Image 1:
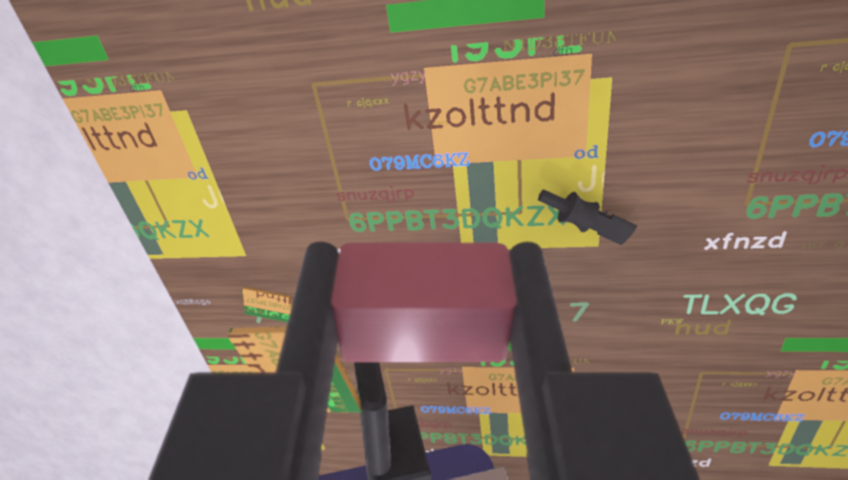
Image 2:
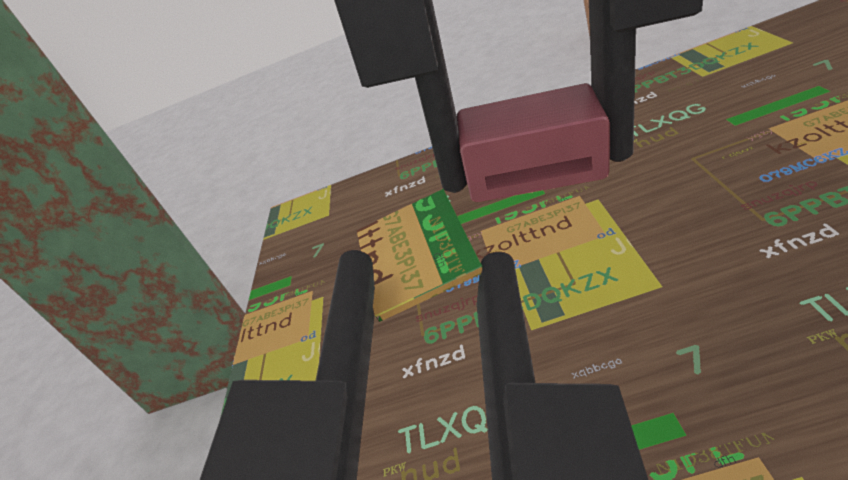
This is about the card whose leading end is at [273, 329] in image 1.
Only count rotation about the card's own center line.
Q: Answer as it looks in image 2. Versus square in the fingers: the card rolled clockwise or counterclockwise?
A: Counterclockwise
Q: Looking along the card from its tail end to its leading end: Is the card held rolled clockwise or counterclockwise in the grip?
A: Counterclockwise
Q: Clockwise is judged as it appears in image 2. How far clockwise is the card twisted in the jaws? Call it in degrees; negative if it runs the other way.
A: -23.0
